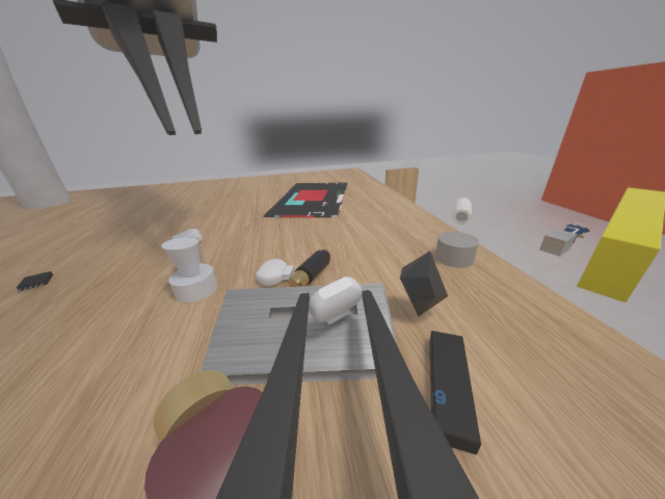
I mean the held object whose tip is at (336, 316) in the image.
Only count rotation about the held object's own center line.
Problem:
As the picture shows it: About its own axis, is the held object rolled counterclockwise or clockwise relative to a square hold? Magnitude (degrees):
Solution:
Counterclockwise, 29°
